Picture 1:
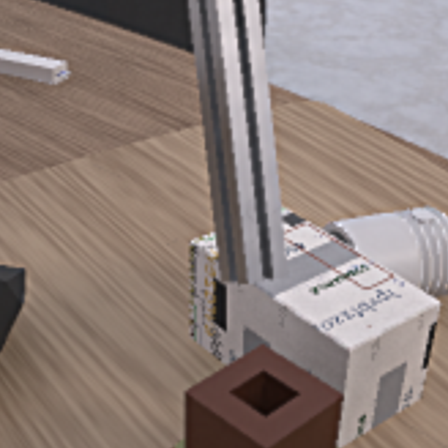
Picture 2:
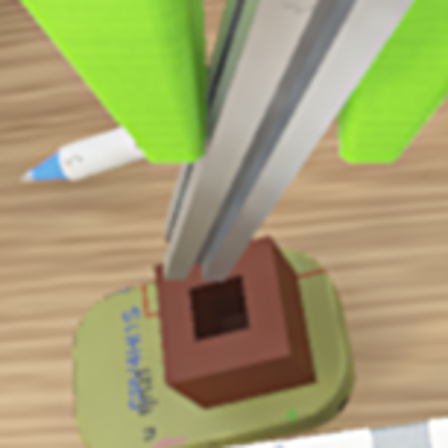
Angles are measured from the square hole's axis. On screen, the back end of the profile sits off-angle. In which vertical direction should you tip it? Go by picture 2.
Up

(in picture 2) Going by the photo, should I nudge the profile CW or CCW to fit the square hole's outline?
Nudge it 10° CCW.

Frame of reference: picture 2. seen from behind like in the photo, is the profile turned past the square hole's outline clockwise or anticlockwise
clockwise

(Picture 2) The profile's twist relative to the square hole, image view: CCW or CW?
CW

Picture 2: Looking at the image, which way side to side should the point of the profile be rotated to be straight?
Right

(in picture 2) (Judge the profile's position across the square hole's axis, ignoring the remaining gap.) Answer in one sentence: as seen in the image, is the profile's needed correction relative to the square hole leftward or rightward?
Its needed correction is leftward.
